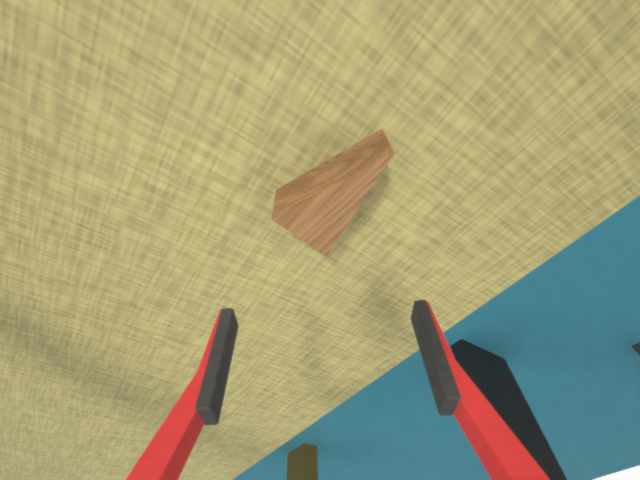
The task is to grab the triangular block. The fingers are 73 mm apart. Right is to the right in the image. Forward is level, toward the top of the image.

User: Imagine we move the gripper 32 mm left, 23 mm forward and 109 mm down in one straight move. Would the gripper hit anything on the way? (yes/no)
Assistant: yes

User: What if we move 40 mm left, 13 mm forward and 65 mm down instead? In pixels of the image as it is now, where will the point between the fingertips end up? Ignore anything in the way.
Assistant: (247, 204)

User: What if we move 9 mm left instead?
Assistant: (303, 313)

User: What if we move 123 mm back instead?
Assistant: (322, 436)

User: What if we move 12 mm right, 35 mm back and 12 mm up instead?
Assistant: (350, 383)

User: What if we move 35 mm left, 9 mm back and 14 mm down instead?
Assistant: (246, 303)

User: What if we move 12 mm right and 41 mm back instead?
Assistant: (347, 366)

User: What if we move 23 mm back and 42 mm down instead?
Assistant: (321, 279)

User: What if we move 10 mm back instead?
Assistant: (323, 328)
